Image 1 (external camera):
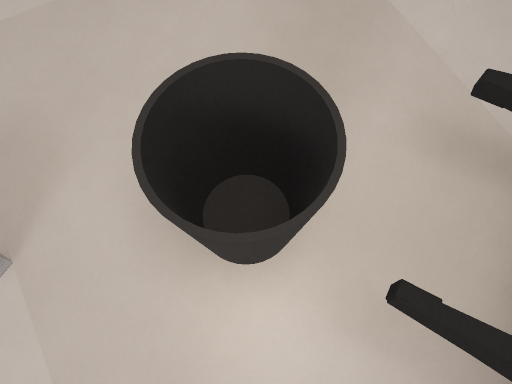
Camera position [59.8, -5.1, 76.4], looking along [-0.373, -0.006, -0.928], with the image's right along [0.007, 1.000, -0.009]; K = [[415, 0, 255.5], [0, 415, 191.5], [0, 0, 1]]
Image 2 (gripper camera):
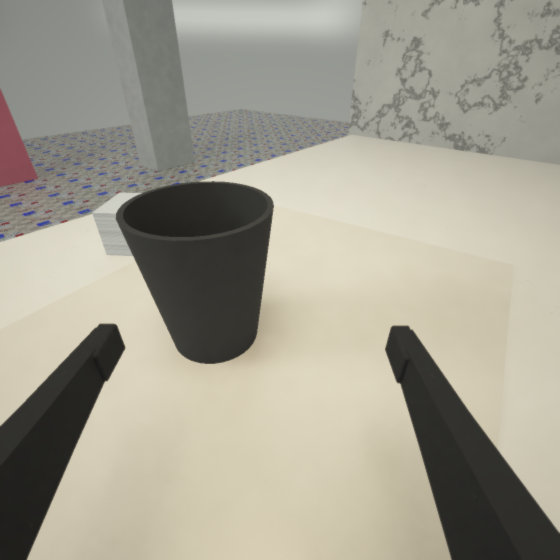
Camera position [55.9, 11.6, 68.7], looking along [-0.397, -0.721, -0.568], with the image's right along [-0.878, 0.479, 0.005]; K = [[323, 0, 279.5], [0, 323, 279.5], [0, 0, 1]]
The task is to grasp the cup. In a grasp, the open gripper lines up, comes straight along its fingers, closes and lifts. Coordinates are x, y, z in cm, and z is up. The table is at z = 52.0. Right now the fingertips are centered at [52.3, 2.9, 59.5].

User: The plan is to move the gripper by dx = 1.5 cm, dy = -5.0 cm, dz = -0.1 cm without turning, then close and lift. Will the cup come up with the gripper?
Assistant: No

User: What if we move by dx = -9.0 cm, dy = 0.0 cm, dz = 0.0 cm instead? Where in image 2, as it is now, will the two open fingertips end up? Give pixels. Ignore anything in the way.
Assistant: [311, 276] and [519, 277]

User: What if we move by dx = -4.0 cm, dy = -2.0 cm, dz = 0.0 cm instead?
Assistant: [204, 283] and [419, 284]
